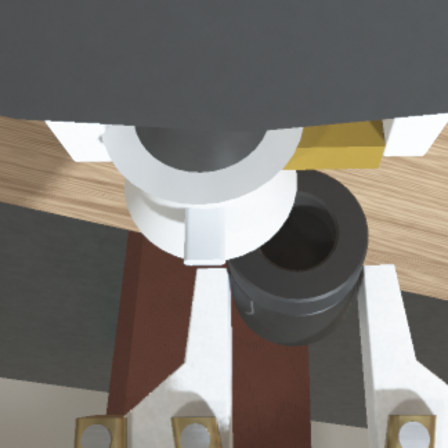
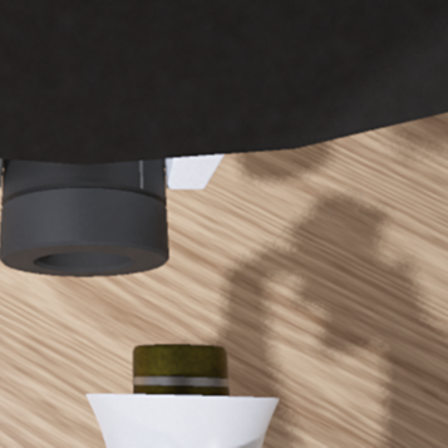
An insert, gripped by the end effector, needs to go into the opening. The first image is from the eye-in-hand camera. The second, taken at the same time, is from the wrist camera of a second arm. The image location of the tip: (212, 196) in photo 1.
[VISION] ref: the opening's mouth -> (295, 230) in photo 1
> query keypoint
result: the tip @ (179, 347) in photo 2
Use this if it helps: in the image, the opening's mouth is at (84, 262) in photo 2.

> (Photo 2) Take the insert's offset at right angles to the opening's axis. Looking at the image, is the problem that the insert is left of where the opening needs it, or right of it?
It's right of it.
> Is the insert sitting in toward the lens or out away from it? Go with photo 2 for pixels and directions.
out
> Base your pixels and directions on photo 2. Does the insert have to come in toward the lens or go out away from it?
in
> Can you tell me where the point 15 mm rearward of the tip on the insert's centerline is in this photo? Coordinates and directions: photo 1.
(206, 146)
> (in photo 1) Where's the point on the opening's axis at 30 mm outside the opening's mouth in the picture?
(302, 133)
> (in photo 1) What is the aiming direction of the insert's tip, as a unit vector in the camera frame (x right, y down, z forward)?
[0.04, 0.52, 0.85]
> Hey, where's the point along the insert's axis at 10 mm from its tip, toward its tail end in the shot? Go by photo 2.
(181, 432)
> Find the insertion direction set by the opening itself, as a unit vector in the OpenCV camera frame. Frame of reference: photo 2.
[0.00, -0.93, 0.36]
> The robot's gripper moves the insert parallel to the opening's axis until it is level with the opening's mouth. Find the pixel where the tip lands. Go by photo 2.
(174, 264)
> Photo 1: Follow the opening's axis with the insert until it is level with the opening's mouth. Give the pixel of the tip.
(217, 225)
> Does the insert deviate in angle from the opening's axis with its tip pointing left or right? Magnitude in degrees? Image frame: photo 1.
left, 1°
